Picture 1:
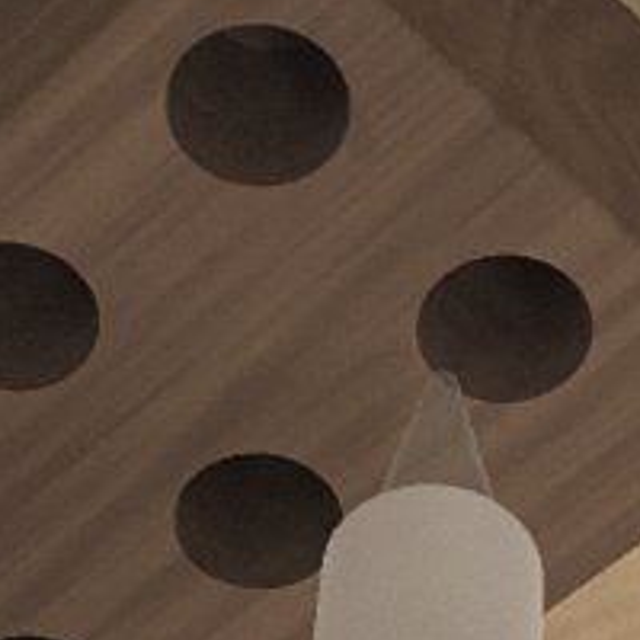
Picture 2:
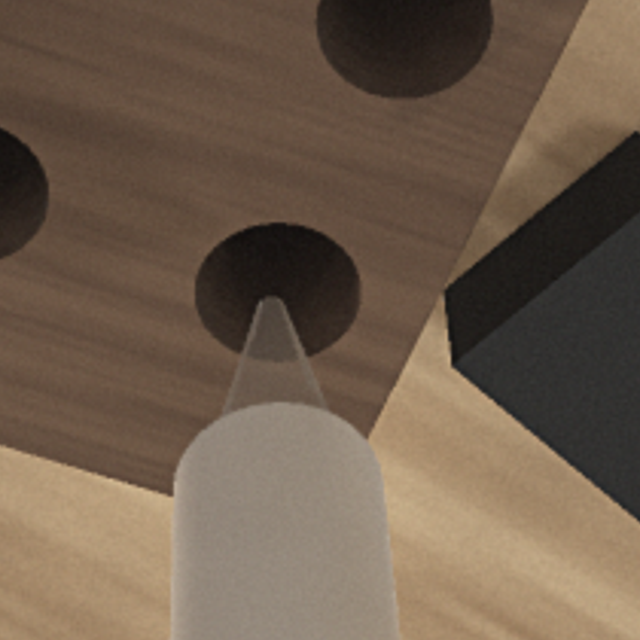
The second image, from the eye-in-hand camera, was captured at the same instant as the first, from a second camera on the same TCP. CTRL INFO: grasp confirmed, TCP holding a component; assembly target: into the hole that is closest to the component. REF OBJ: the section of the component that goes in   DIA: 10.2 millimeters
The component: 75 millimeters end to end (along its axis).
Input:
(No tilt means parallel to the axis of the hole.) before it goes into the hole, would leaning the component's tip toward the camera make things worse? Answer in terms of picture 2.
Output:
no
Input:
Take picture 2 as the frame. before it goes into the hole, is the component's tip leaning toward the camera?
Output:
no
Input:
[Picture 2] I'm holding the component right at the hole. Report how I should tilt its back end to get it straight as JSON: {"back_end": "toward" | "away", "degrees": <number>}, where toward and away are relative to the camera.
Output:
{"back_end": "away", "degrees": 3}
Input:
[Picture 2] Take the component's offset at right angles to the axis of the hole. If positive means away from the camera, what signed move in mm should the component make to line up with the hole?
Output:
+5 mm
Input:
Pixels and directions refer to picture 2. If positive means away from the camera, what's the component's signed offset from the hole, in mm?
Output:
-5 mm
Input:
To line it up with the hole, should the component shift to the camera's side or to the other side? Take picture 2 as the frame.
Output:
the other side
